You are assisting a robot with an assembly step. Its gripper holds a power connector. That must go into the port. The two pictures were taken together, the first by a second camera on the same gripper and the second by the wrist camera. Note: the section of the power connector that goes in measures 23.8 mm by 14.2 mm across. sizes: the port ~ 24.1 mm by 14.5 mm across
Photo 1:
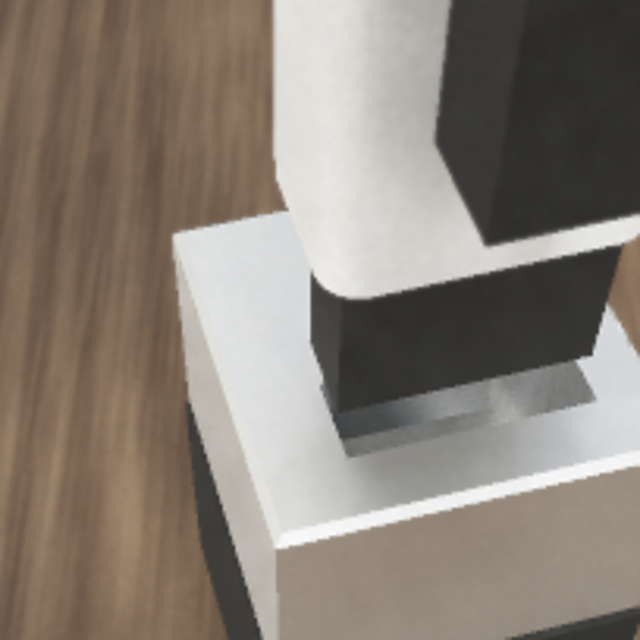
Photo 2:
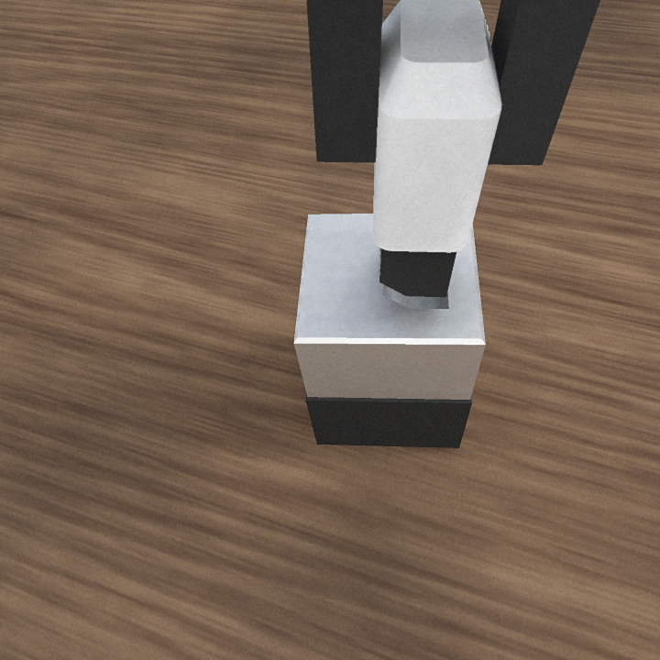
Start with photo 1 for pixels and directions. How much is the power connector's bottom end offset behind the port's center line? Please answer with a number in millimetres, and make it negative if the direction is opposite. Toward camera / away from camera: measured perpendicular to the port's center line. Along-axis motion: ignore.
1
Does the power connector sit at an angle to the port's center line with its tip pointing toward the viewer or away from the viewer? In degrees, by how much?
3° away
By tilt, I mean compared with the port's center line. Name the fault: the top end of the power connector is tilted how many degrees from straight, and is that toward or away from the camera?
3 degrees toward the camera
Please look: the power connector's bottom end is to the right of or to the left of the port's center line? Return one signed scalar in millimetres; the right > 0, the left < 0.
-1
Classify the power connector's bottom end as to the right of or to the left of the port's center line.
Left
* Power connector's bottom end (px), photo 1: [439, 327]
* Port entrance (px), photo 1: [447, 372]
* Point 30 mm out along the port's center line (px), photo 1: [479, 109]
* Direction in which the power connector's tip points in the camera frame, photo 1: [0.03, 0.55, 0.83]
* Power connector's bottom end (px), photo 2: [411, 254]
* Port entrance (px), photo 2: [414, 266]
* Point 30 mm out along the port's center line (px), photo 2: [421, 164]
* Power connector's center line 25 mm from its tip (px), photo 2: [423, 166]
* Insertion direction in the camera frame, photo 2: [0.08, 0.55, 0.83]
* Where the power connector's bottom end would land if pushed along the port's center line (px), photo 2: [410, 269]
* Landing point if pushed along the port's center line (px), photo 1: [434, 366]
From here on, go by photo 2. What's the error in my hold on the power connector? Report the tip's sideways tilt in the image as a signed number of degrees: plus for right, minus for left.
-3°
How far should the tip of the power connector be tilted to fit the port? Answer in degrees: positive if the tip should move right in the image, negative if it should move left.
+3°
